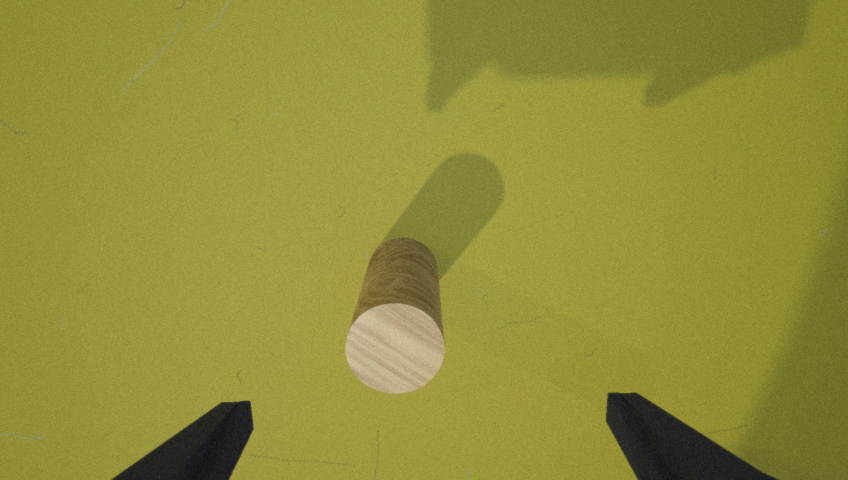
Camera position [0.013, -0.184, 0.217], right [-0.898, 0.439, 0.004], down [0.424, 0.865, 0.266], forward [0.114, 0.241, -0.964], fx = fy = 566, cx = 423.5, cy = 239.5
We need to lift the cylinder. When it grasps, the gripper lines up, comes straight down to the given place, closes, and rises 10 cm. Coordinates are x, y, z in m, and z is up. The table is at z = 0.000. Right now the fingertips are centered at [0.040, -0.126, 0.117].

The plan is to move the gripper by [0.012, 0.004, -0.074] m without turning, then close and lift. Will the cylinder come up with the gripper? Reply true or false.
true
